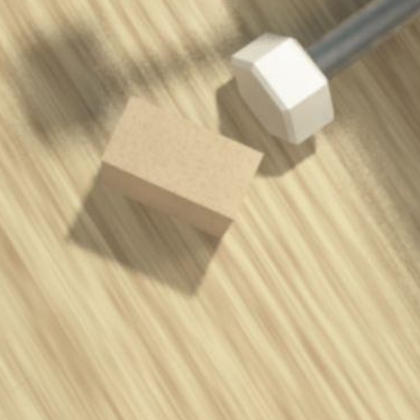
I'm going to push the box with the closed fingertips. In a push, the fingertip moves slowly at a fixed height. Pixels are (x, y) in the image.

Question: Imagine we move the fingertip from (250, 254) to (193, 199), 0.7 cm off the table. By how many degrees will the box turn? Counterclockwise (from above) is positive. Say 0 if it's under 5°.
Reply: 0
